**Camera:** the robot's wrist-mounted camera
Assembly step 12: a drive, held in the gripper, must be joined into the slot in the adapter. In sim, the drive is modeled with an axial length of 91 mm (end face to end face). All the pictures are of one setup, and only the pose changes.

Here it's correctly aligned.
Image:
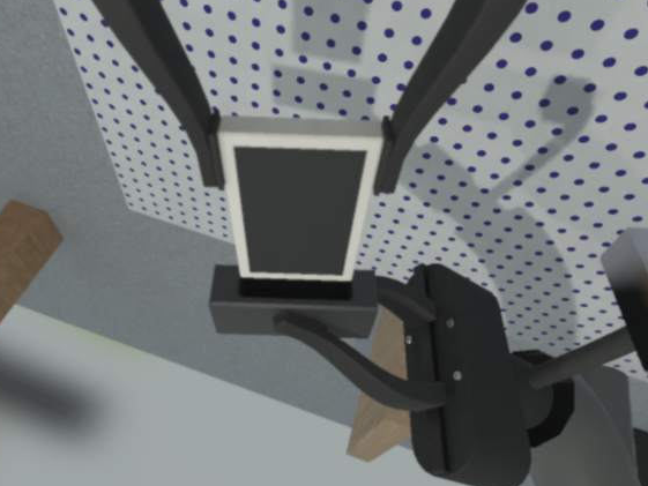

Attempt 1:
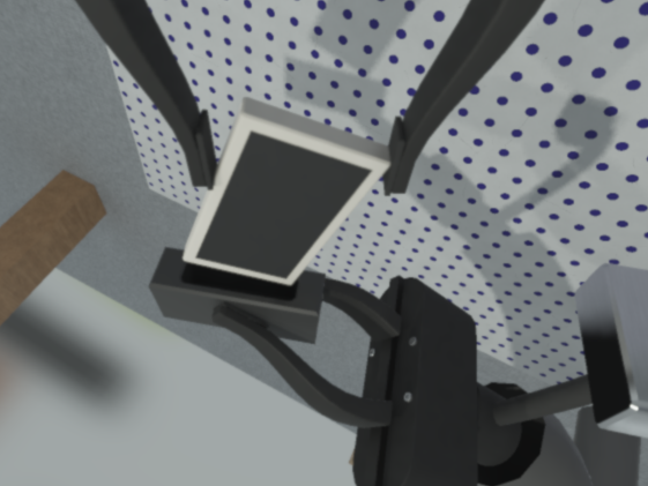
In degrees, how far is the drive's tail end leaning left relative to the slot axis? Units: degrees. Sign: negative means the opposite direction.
-21
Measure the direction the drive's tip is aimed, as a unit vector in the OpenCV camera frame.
[-0.38, 0.54, 0.75]
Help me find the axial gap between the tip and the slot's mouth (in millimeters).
11.5 mm

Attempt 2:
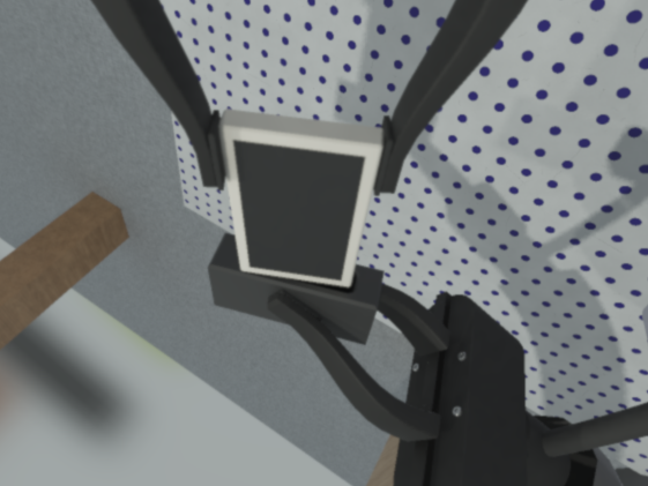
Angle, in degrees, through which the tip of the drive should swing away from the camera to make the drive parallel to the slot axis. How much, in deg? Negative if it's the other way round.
-5
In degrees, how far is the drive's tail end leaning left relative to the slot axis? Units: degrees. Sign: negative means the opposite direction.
1
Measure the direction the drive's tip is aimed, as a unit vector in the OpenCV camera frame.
[-0.02, 0.58, 0.81]
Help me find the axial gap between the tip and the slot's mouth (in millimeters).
2.6 mm

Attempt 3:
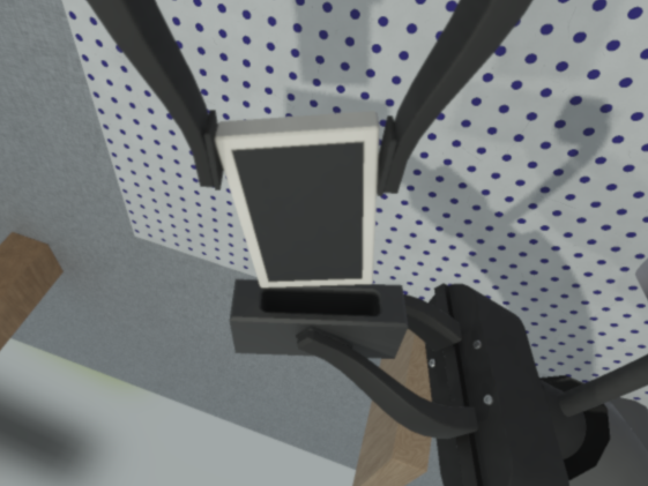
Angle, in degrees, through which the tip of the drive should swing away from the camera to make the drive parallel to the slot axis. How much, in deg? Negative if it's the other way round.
-2
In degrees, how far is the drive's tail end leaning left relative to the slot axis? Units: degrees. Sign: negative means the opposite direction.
7
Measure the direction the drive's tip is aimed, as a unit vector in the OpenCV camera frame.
[0.10, 0.63, 0.77]
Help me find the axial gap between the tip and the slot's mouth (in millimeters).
10.3 mm

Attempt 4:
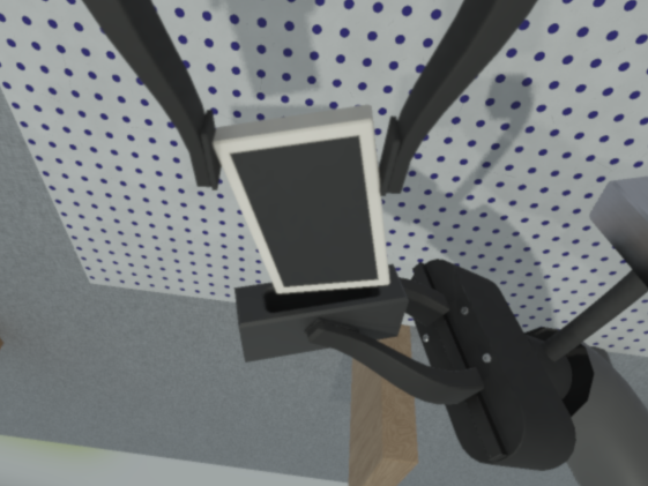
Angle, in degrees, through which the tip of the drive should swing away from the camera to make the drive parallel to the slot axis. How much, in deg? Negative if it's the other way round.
-2
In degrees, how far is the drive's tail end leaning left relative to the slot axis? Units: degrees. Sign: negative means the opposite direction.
12
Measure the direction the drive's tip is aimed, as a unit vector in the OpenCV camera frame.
[0.20, 0.65, 0.74]
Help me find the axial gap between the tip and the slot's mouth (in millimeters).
14.0 mm

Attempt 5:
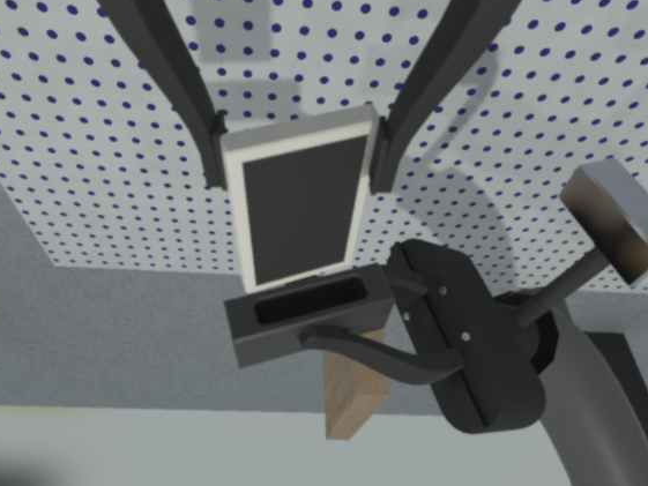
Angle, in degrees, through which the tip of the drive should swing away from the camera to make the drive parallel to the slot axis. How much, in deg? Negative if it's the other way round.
0
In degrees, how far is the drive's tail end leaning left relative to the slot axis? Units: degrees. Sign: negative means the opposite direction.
0
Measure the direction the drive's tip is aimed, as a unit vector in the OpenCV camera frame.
[-0.02, 0.58, 0.81]
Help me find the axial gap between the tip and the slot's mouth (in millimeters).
17.0 mm

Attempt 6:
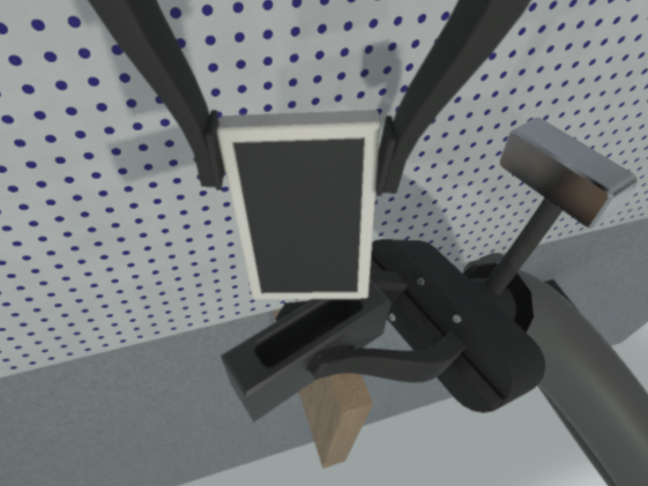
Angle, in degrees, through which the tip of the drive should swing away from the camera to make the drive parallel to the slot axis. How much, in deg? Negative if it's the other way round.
6
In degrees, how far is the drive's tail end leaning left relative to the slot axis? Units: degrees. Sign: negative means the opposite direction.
2
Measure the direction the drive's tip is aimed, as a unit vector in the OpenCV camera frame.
[0.06, 0.71, 0.70]
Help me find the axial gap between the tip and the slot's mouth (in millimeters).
16.9 mm

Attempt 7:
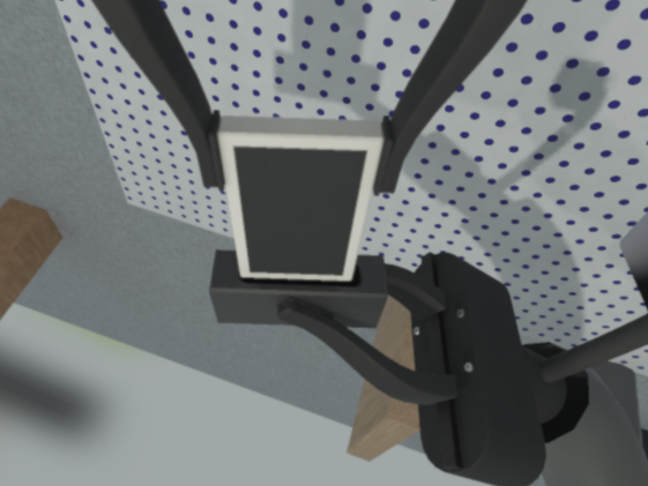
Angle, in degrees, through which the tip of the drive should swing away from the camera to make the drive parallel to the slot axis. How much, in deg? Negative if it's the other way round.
0
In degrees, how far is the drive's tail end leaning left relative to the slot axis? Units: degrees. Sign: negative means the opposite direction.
0
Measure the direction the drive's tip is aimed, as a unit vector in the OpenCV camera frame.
[-0.02, 0.58, 0.81]
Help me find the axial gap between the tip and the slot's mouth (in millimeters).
0.4 mm
